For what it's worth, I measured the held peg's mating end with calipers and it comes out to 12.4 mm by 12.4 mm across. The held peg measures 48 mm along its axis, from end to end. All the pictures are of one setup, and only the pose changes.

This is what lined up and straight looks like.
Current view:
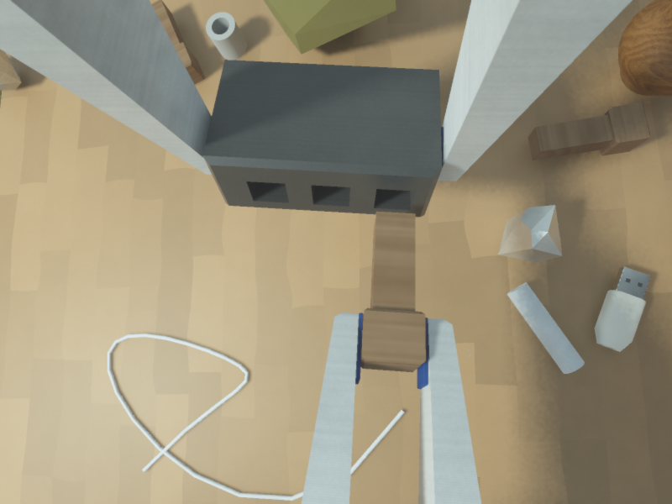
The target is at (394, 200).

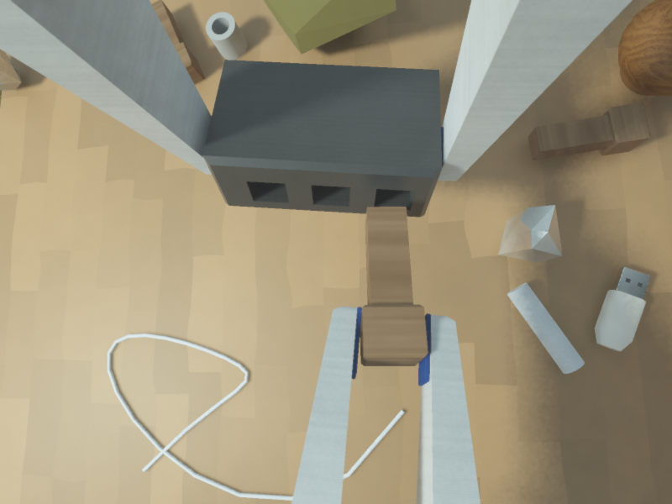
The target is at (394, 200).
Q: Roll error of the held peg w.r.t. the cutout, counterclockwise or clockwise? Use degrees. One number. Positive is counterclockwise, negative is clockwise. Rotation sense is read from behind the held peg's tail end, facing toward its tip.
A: 0
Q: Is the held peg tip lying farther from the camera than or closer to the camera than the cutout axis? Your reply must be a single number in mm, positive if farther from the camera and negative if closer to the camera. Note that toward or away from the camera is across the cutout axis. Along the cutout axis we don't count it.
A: -2.1
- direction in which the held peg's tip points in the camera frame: [0.00, -0.92, 0.39]
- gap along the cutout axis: 7.3 mm

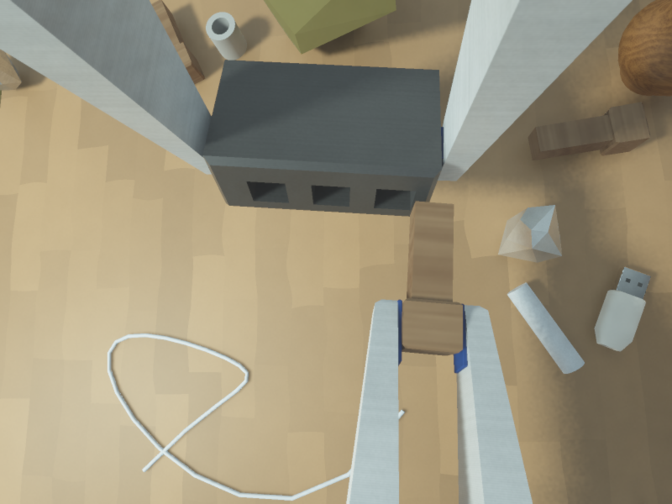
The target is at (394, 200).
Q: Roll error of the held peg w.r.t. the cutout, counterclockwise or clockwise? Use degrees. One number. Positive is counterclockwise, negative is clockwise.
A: 0
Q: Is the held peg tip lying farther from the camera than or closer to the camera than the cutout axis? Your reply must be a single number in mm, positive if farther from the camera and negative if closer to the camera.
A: +3.0
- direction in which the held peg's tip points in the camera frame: [0.09, -0.96, 0.28]
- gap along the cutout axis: 2.3 mm
